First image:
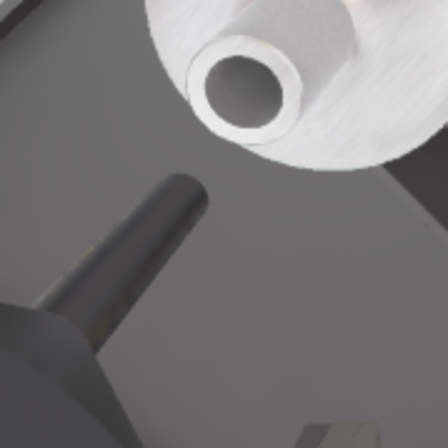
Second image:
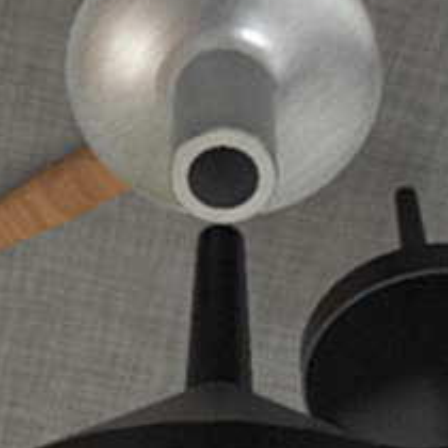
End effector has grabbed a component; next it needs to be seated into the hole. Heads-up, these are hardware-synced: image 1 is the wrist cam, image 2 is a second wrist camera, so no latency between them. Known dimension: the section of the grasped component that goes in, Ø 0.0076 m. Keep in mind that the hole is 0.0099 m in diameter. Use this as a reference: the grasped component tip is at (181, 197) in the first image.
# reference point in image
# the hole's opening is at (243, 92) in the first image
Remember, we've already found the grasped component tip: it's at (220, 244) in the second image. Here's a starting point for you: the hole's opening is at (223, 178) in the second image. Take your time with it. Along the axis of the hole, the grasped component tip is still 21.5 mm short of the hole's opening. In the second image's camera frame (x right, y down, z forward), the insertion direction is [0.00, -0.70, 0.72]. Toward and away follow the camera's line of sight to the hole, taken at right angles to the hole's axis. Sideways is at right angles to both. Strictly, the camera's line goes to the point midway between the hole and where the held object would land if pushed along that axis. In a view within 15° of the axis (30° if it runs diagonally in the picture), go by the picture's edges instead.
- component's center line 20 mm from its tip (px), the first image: (101, 287)
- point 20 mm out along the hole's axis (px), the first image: (179, 161)
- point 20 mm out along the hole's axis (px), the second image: (222, 263)
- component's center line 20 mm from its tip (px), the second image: (219, 345)
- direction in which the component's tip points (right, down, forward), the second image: [0.00, -0.70, 0.72]
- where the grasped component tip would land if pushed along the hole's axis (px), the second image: (222, 153)
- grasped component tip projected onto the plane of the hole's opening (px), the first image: (249, 120)

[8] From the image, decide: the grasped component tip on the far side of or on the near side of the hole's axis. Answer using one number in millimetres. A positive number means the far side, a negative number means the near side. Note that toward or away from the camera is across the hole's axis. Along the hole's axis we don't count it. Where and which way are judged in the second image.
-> -3.8

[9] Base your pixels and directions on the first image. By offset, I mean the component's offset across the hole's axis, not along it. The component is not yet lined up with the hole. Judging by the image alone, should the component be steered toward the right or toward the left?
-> Toward the left
